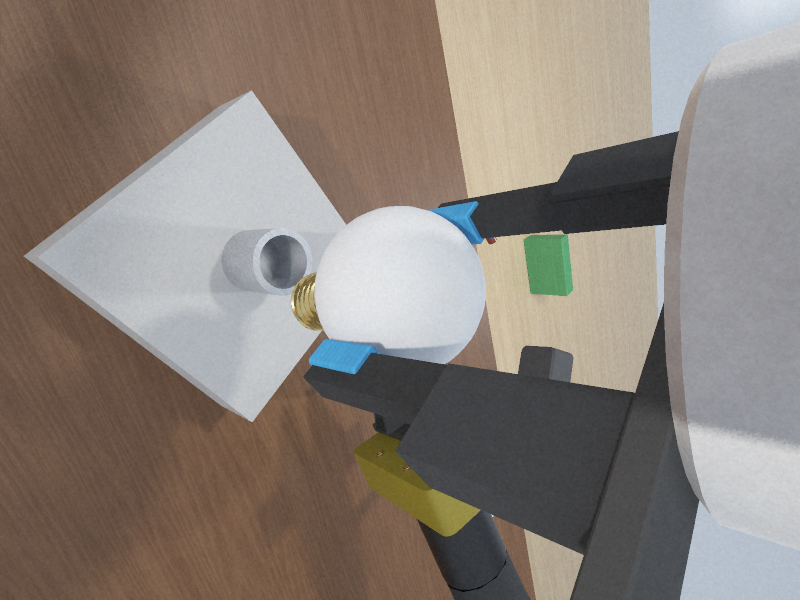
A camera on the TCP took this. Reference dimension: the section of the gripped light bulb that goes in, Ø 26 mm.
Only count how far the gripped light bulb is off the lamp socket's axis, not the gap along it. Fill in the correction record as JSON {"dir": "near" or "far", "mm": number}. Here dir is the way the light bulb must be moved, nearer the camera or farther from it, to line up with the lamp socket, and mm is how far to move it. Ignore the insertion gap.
{"dir": "far", "mm": 2.1}
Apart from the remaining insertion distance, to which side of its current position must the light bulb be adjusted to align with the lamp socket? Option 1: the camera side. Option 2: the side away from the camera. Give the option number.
2
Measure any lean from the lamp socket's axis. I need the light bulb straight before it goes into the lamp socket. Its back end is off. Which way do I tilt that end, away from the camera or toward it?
Away from the camera.
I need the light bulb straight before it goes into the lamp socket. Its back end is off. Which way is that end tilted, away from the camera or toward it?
Toward the camera.
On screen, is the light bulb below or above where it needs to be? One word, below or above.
below
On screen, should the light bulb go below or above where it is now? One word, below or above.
above
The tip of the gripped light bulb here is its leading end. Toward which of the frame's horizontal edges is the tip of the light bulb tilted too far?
Toward the bottom edge
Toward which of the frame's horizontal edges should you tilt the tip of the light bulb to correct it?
Toward the top edge
